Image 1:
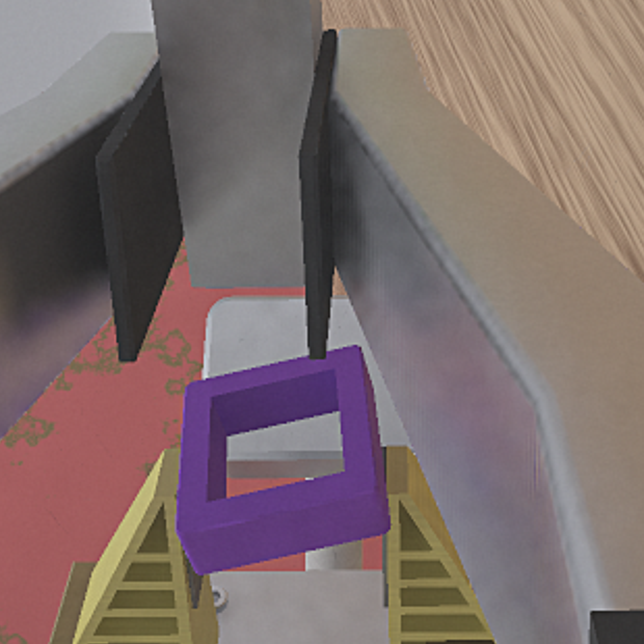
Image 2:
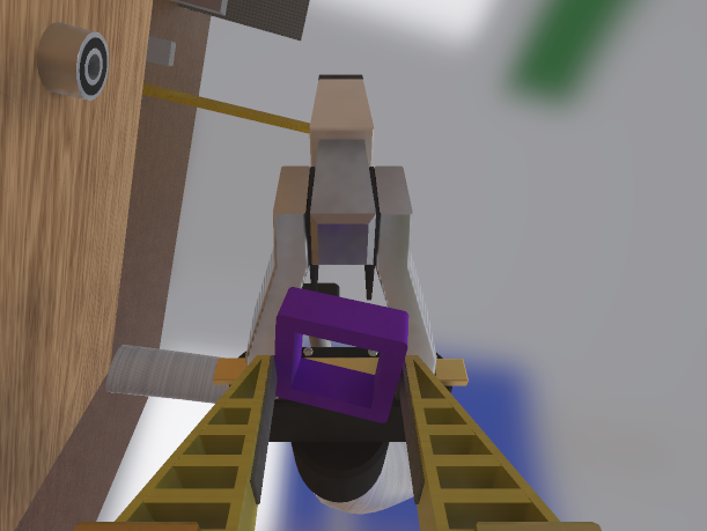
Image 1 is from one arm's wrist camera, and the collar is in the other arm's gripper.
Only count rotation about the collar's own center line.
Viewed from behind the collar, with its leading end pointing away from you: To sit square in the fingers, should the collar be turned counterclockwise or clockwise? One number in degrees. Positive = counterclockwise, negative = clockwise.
6
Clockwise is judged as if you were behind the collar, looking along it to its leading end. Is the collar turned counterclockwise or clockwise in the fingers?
Clockwise
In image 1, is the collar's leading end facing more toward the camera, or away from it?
Toward
